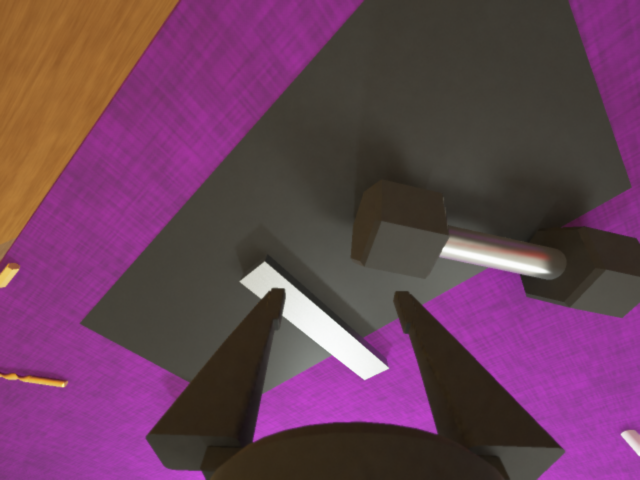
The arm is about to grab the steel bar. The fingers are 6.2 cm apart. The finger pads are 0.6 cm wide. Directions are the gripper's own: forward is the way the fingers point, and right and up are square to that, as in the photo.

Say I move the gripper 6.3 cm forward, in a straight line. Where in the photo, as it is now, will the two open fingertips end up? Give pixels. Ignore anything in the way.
(297, 239) and (375, 241)

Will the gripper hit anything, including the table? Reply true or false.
true

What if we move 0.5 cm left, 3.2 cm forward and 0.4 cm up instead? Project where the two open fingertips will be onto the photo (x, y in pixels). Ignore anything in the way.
(285, 256) and (376, 259)

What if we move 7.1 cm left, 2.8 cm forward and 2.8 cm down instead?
(195, 294) and (280, 296)
